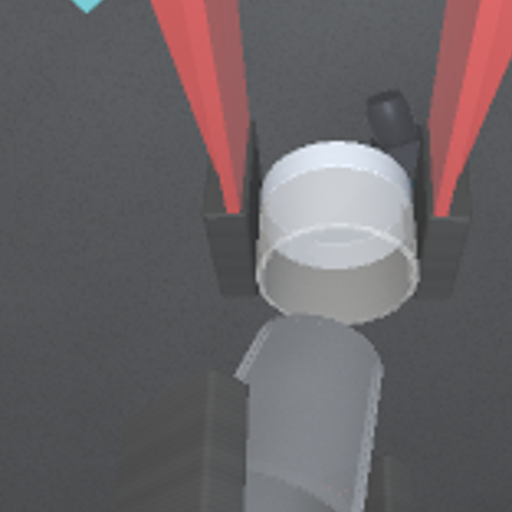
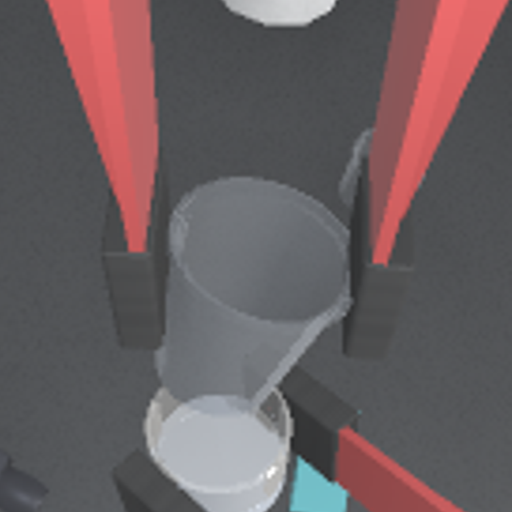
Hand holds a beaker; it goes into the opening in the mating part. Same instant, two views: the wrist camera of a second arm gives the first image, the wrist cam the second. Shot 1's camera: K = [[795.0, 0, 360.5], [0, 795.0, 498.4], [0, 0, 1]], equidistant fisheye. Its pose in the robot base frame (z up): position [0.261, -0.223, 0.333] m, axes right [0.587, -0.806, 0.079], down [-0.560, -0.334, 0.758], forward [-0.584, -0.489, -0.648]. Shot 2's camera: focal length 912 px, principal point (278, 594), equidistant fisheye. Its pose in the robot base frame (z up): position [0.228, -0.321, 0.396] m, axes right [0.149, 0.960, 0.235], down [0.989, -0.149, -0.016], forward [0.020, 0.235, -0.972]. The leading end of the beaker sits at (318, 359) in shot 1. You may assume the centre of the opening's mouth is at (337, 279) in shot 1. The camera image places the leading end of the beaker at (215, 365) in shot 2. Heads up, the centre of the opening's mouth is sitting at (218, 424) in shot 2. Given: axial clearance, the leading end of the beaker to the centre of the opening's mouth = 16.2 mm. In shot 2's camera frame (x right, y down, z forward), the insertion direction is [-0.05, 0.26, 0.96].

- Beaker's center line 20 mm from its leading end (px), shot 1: (290, 442)
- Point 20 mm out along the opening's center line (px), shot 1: (339, 362)
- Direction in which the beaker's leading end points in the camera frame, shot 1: [0.22, -0.84, 0.49]
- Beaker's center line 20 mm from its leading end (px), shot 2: (241, 307)
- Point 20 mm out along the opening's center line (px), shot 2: (217, 381)
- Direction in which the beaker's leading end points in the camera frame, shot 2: [-0.30, 0.35, 0.89]
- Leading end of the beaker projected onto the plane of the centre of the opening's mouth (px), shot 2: (216, 400)
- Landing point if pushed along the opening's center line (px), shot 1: (318, 293)

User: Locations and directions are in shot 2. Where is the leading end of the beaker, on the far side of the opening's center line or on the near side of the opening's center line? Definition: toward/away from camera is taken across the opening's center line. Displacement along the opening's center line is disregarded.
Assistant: Far side

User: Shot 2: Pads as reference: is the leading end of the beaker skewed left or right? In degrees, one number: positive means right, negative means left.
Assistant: -15

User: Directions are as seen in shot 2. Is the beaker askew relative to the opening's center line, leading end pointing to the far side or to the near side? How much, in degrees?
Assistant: 6° to the near side

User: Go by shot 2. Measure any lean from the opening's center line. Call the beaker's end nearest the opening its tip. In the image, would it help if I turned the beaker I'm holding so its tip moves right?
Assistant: Yes

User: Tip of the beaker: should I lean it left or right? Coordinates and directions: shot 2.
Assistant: Right.
